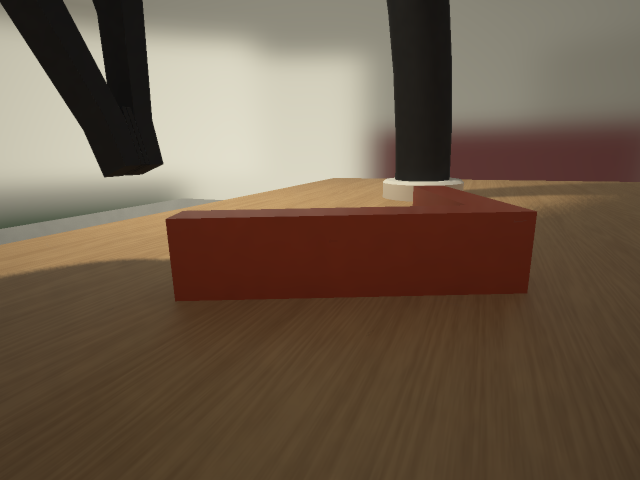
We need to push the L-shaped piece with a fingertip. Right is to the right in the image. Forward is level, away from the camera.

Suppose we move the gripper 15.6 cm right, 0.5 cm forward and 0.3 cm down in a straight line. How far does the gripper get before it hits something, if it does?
All the way
